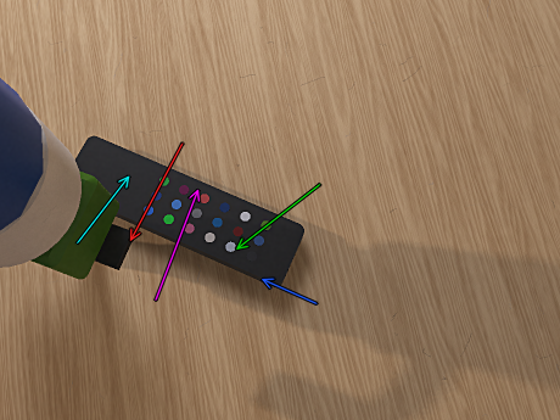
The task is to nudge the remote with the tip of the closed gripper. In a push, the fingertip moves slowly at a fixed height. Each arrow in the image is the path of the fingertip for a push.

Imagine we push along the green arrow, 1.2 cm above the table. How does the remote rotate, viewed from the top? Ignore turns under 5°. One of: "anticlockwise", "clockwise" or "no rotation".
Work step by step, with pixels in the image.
The push goes from (319, 184) to (237, 248).
In the image, it goes mostly left.
The center of mass is at (183, 210).
The push's line passes below the center of mass.
Pushing left, below the center of mass, turns it clockwise.
Answer: clockwise
